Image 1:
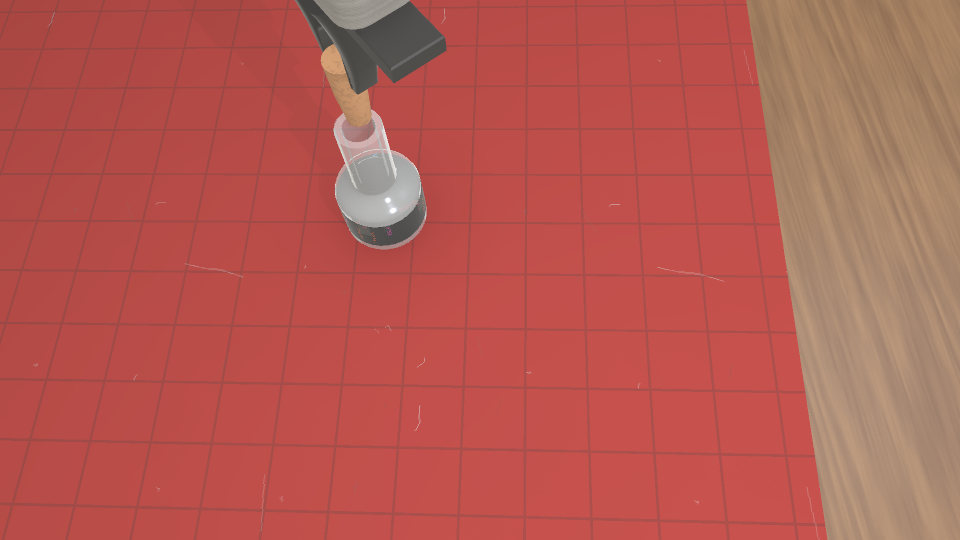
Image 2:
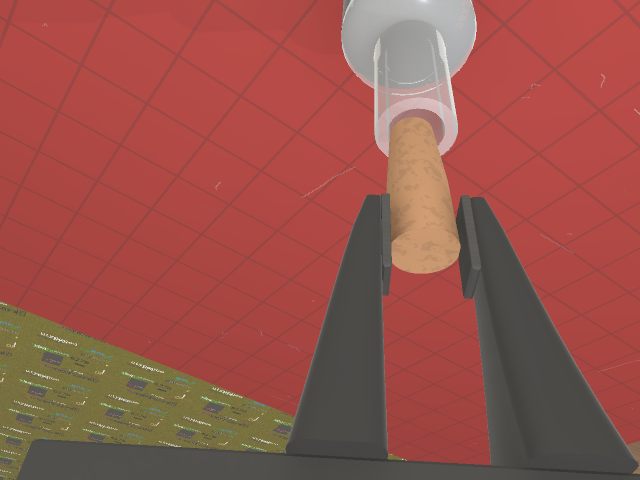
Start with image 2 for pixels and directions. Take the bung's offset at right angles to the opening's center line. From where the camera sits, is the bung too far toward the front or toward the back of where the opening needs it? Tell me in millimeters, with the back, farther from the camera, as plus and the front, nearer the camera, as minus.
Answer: -2.5 mm
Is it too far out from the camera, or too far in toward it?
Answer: Too far in toward the camera, 2.5 mm.
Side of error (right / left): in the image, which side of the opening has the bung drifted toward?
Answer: Left
